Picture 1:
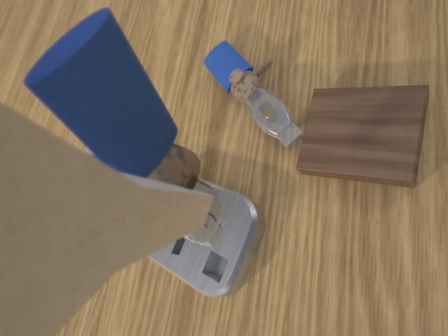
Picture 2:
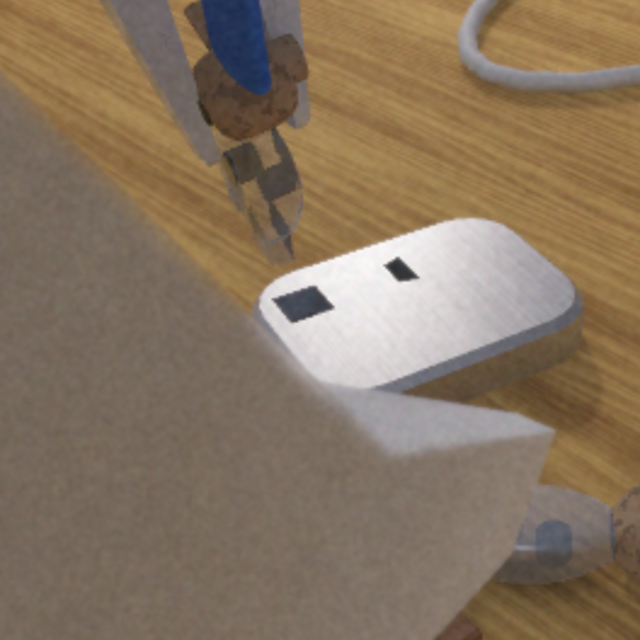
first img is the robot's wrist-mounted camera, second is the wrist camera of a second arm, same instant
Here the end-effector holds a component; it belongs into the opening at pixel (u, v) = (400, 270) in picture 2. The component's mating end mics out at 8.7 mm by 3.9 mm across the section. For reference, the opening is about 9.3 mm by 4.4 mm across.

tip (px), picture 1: [213, 236]
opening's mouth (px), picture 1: [178, 245]
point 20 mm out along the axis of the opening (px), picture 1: [145, 239]
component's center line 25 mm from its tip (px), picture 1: [187, 201]
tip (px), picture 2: [272, 248]
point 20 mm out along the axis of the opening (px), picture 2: [396, 183]
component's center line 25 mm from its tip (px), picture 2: [255, 152]
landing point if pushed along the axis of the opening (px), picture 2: [284, 357]
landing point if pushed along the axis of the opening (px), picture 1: [247, 245]

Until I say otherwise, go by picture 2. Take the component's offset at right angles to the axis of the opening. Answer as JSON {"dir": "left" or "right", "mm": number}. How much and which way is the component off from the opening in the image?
{"dir": "left", "mm": 23}

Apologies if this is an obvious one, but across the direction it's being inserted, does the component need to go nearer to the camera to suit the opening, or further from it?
further

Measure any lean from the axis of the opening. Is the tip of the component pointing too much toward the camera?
No
